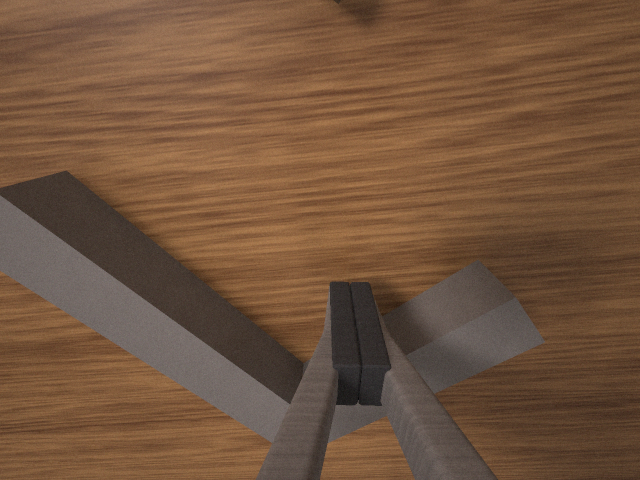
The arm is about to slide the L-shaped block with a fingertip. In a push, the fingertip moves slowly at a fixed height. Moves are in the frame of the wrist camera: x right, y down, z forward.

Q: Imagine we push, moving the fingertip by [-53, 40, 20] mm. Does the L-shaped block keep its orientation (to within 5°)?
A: Yes

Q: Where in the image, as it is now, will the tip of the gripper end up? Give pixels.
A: [221, 380]

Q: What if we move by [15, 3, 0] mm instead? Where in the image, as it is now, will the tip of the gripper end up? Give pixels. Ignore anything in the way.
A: [390, 307]

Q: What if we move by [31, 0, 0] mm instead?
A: [436, 298]
